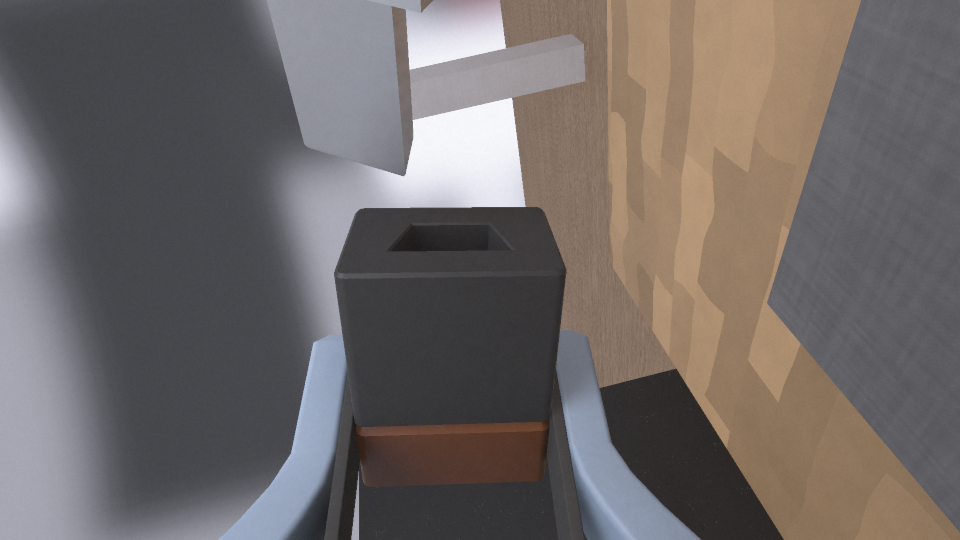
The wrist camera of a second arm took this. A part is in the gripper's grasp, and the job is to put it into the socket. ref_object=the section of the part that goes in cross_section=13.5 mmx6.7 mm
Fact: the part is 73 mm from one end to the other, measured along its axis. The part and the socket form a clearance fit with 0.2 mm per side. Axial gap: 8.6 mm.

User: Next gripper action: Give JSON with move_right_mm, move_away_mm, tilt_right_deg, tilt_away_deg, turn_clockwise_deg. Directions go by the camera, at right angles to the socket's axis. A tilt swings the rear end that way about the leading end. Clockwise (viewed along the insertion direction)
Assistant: {"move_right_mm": 9.4, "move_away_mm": -8.4, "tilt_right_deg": 1, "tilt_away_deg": 22, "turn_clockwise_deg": -23}
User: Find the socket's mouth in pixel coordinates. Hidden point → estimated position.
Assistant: (451, 236)
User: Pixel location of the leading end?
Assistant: (368, 146)
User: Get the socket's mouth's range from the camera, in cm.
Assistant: 6.5 cm
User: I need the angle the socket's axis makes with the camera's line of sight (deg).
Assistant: 64
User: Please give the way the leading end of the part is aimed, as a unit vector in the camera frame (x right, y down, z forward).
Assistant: [-0.04, 0.62, 0.78]
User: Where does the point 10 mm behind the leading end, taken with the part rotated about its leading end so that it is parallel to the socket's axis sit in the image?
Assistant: (360, 59)
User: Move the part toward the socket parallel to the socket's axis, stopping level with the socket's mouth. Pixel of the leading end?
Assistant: (374, 210)
